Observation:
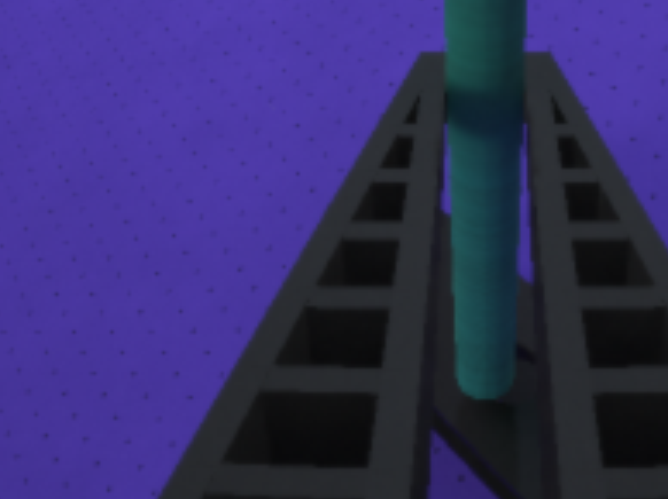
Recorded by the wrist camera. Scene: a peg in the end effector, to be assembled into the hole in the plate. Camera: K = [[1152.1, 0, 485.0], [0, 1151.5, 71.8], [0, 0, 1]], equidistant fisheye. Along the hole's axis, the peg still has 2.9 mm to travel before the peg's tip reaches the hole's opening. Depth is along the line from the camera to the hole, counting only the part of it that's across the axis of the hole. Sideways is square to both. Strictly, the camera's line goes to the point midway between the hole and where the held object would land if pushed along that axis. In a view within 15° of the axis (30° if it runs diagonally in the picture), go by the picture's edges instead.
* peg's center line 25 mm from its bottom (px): [485, 284]
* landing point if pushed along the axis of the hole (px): [490, 376]
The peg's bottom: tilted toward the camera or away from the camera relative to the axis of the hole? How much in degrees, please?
11 degrees away
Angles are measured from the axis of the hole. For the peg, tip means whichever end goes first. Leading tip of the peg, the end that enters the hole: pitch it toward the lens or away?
Toward the lens
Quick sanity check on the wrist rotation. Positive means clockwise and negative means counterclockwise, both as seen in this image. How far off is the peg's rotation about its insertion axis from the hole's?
37°
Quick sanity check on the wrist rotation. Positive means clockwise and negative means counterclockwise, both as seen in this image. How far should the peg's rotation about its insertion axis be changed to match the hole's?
-37°
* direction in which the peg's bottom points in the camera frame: [0.00, 0.73, 0.68]
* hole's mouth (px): [510, 372]
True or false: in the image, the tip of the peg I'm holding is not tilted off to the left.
False
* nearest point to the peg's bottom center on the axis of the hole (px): [505, 363]
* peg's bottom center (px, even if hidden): [485, 367]
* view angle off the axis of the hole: 39 degrees
